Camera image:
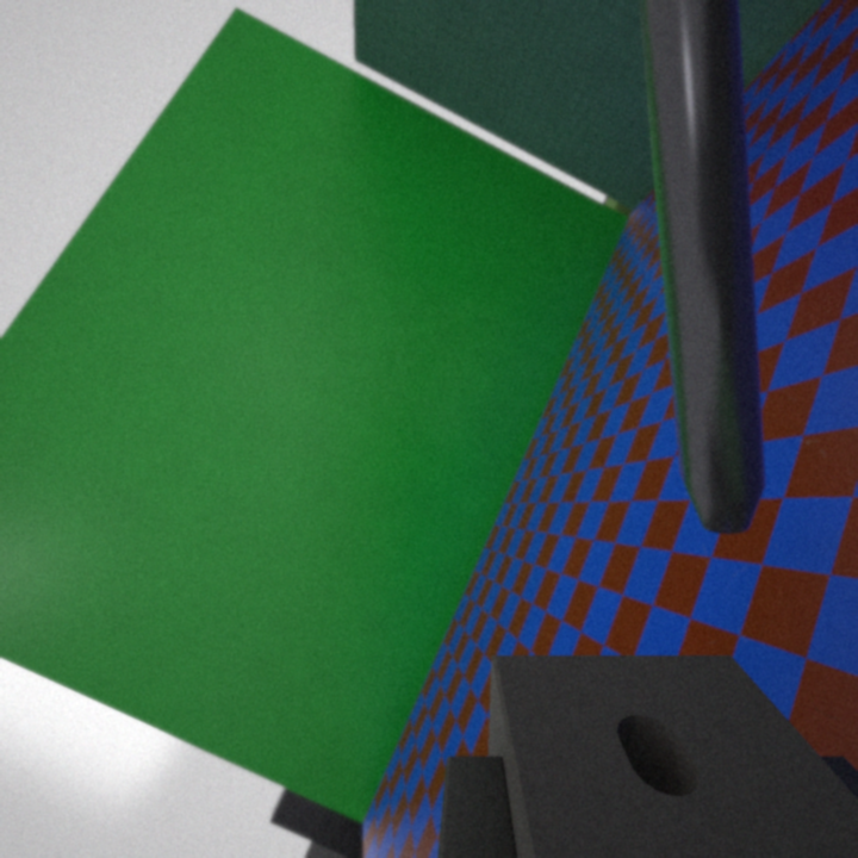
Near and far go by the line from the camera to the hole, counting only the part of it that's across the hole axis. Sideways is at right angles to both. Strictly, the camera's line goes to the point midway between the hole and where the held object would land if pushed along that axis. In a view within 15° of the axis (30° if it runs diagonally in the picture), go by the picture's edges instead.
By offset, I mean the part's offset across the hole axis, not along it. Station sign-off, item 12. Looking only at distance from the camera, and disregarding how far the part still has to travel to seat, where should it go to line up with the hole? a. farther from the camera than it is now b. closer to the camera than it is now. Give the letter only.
a

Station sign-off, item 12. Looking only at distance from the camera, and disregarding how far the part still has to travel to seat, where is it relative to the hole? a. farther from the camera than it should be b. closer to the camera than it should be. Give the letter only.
b

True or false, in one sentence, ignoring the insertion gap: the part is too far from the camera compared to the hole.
False, it is not too far from the camera.

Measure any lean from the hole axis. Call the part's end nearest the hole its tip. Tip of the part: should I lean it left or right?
Left.

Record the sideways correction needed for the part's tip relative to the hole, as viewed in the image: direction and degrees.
Left, 10°

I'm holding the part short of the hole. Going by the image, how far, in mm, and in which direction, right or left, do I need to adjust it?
3 mm, left

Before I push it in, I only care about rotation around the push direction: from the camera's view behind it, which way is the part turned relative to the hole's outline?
Clockwise

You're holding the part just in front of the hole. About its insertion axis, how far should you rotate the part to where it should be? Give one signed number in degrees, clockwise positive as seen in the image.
-20°
